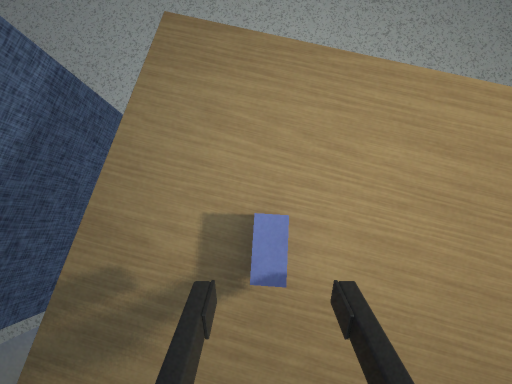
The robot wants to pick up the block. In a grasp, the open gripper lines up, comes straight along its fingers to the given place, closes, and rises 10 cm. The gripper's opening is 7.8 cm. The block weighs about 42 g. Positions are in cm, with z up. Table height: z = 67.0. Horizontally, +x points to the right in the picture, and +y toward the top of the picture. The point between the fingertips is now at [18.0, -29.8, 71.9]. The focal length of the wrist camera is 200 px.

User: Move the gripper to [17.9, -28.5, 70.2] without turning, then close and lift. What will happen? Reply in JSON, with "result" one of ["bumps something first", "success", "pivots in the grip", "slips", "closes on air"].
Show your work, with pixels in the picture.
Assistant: Open fingertips: [220, 266] and [321, 265]
Their height above the table: 3.2 cm
Way in: clear.
The fingers overlap it by 0.5 cm from their tips.
Width at the pads: 2.7 cm
Once gripped, the pads press on it head-on.
Weight: about 42 g
Center of mass: [268, 247]
The pads can hold that.
Answer: {"result": "success"}

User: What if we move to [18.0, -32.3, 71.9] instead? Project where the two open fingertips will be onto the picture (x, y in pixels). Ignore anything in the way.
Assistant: [214, 331] and [333, 331]

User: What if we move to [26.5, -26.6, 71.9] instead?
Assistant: [338, 243] and [451, 242]

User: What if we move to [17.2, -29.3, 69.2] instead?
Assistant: [213, 273] and [308, 272]
